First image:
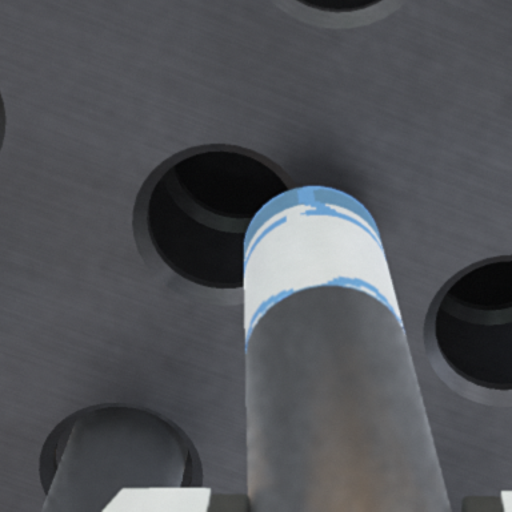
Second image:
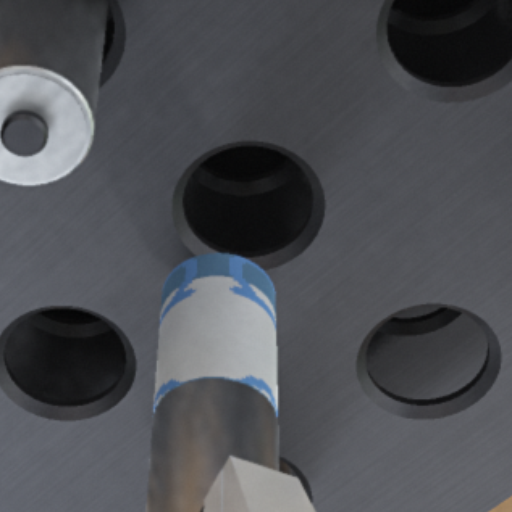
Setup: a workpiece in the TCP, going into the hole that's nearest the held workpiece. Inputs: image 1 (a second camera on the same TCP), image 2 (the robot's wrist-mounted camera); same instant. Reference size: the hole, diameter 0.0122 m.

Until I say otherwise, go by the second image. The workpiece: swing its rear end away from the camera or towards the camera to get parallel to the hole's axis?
towards
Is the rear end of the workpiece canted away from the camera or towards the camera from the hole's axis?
away
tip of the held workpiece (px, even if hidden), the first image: [312, 247]
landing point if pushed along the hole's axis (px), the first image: [313, 225]
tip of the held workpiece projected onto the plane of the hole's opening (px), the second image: [217, 270]
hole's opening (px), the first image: [221, 226]
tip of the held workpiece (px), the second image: [218, 295]
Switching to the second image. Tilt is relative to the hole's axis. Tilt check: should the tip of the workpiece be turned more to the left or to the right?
left
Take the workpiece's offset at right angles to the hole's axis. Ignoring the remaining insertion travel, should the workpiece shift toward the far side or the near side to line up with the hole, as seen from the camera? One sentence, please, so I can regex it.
It should shift toward the near side.
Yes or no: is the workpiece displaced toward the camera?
No
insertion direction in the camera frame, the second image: [0.01, -0.52, 0.86]
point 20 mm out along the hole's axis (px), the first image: [189, 351]
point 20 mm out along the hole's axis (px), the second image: [256, 334]
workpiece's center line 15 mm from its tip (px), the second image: [215, 407]
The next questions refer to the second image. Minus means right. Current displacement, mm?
3 mm
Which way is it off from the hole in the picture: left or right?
Left
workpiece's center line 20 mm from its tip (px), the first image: [330, 381]
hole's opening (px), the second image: [248, 208]
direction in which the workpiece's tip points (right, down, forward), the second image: [0.04, -0.59, 0.80]
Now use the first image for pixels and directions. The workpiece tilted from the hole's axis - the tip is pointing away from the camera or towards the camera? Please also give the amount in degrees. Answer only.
away, 1°
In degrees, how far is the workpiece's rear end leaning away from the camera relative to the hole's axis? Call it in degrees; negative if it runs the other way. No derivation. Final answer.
-1
